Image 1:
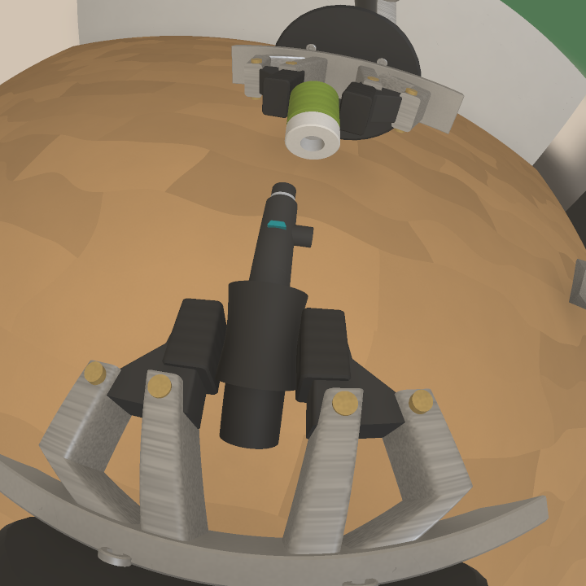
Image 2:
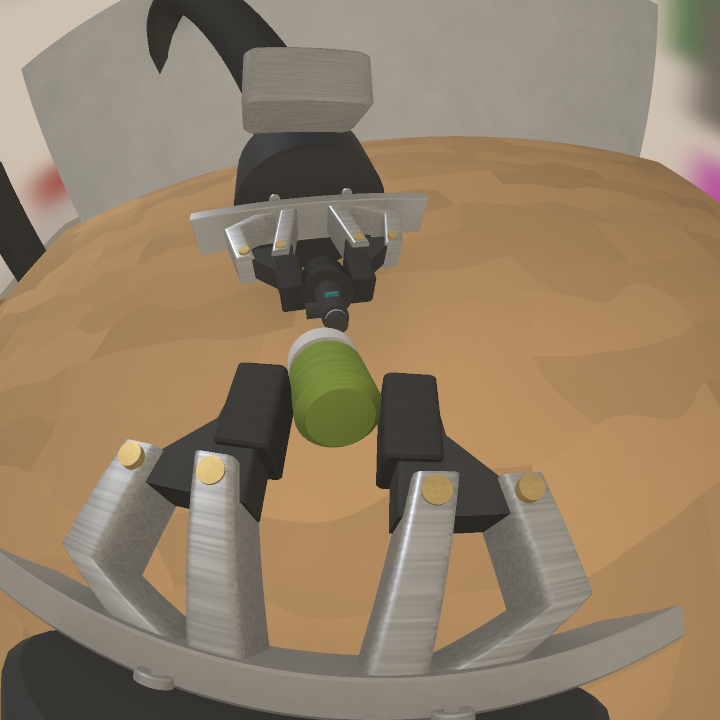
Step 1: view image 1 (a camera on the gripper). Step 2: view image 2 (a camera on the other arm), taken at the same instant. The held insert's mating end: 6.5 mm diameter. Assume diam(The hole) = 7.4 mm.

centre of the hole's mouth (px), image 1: [312, 143]
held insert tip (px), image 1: [284, 188]
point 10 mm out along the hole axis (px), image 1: [311, 169]
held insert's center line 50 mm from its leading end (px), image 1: [255, 384]
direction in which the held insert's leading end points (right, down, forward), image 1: [0.12, -0.97, 0.22]
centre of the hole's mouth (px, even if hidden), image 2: [322, 359]
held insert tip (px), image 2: [337, 324]
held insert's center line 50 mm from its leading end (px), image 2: [323, 277]
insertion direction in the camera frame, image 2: [0.23, 0.45, -0.86]
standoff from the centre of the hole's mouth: 18.0 mm
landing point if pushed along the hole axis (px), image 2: [350, 351]
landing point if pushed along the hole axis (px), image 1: [289, 139]
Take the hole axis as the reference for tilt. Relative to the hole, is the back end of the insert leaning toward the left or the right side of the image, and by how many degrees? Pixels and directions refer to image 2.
Toward the right side, 4 degrees
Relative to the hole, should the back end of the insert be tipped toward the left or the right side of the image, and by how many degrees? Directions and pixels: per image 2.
Toward the left side, 4 degrees
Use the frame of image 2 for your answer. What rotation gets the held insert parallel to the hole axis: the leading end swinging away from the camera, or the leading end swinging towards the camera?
towards
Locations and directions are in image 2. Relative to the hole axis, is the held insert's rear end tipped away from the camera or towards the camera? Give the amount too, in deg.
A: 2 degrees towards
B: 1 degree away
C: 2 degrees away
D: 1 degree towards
A
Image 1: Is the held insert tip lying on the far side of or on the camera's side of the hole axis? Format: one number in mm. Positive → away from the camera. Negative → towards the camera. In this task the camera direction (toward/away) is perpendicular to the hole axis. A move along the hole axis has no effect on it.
-1.3
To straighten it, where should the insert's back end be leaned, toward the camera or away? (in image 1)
It should be leaned away from the camera.
